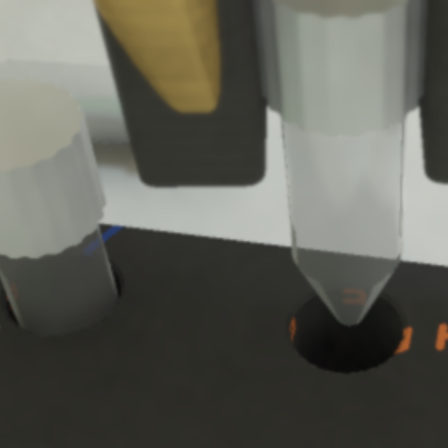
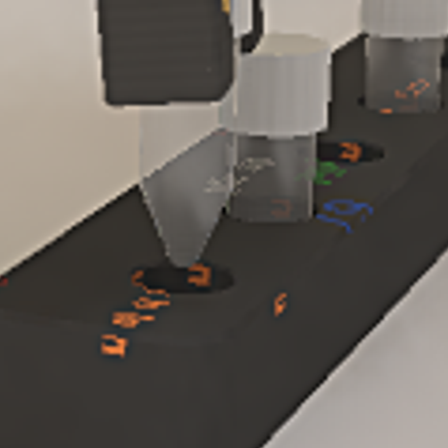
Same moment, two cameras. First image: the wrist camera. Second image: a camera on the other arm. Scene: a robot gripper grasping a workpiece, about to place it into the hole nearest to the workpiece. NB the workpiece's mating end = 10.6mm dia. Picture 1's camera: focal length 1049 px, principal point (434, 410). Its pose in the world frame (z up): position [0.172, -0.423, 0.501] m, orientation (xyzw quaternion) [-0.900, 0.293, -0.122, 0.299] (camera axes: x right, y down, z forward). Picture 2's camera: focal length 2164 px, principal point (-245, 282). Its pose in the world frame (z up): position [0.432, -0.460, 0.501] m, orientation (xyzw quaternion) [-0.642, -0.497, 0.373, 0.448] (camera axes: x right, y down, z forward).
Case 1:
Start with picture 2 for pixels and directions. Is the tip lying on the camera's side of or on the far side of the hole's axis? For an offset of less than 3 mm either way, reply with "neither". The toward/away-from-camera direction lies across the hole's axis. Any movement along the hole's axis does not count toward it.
neither
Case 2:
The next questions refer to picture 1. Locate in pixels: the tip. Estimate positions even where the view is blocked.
(349, 315)
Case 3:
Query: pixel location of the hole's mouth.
(347, 326)
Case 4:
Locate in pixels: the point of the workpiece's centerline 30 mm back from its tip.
(342, 58)
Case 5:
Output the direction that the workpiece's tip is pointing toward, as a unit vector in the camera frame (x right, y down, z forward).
[-0.04, 0.61, 0.79]
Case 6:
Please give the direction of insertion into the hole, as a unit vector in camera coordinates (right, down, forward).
[-0.04, 0.61, 0.79]
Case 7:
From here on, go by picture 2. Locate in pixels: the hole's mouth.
(183, 276)
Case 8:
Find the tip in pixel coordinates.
(183, 263)
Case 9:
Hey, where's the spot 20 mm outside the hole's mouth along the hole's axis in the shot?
(188, 108)
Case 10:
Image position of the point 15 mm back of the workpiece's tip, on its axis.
(187, 137)
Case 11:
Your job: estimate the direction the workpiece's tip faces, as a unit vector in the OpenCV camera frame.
[0.03, 0.95, 0.32]
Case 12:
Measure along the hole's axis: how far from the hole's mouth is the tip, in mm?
1.7 mm
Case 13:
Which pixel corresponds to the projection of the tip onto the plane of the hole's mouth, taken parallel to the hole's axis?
(183, 277)
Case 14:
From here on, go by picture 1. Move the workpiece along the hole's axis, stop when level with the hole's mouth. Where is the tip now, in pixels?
(349, 326)
